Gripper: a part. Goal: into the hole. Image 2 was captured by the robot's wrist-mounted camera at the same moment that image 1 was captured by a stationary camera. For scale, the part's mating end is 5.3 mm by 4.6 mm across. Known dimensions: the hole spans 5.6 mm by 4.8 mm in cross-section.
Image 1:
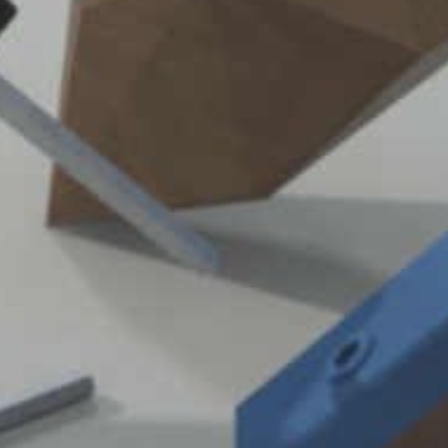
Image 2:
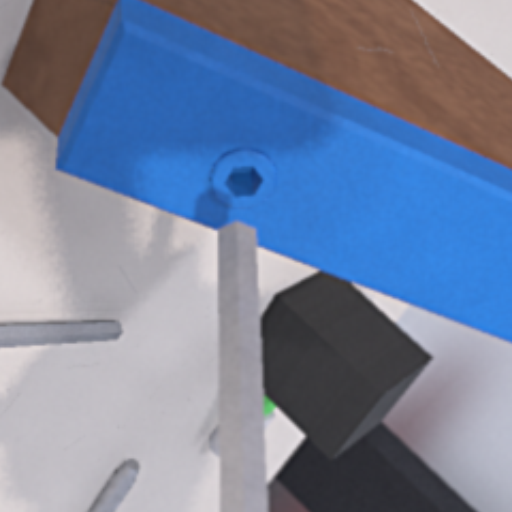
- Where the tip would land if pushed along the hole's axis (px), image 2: (223, 138)
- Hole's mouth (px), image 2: (243, 181)
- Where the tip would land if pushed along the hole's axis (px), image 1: (316, 360)
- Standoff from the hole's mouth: 22.8 mm
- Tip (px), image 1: (208, 263)

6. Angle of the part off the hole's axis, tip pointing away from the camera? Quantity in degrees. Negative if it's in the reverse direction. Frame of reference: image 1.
+9

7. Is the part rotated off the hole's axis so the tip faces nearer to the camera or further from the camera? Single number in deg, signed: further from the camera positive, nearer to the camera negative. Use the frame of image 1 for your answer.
+9
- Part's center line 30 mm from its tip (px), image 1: (64, 147)

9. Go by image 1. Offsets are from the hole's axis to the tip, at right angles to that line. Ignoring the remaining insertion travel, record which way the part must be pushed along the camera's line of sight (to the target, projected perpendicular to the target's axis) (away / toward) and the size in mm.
Toward, 6.6 mm

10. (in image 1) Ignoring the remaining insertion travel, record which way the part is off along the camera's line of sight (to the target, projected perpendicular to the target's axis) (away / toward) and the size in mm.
Away, 6.6 mm
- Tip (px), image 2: (236, 235)
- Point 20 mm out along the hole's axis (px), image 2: (257, 267)
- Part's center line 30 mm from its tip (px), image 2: (241, 443)
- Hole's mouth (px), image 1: (346, 354)
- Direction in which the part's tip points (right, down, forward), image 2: [0.00, -0.79, 0.61]
